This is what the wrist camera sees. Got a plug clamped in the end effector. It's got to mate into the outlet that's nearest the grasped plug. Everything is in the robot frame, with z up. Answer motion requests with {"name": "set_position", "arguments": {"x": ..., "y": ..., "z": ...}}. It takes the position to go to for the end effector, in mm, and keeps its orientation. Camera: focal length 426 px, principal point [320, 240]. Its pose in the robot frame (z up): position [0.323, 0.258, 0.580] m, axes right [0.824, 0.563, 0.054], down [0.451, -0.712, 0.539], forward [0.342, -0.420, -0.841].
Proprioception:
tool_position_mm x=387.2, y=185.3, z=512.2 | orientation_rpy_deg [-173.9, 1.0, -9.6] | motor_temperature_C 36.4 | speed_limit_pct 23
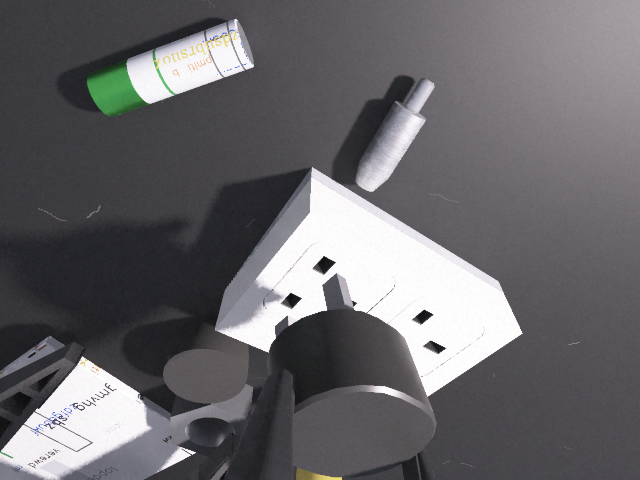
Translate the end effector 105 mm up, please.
{"name": "set_position", "arguments": {"x": 387.2, "y": 185.3, "z": 617.2}}

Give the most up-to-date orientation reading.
[-173.9, 1.0, -9.6]
